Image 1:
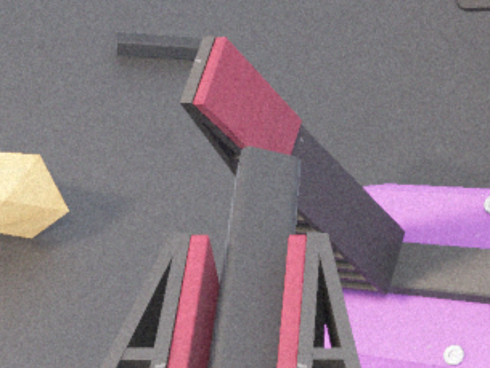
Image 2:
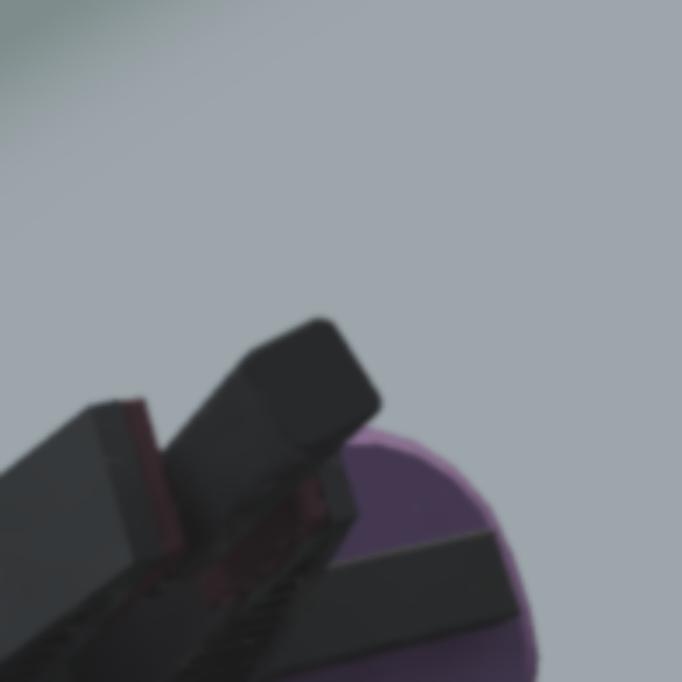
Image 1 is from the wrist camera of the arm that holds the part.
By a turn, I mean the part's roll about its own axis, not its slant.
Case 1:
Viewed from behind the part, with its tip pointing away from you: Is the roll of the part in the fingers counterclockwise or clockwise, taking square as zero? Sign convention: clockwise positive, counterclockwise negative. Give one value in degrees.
+16.6

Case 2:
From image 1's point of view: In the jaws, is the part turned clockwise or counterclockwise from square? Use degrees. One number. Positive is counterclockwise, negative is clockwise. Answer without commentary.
-16.6

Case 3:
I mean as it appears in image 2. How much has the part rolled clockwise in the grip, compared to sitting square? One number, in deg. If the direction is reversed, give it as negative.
-16.6
